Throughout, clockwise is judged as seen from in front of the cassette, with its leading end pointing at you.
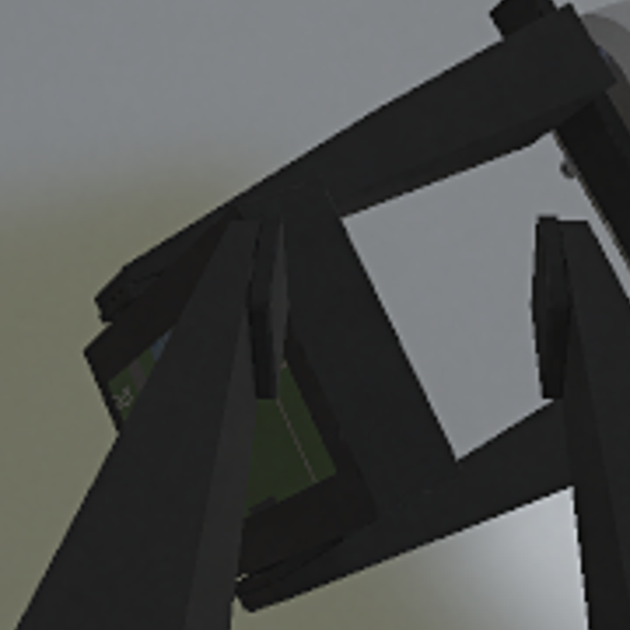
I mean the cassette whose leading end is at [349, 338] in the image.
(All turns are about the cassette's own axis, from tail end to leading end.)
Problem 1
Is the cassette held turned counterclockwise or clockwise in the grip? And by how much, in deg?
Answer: clockwise, 2°
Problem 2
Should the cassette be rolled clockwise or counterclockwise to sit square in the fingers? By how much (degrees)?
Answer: counterclockwise, 2°
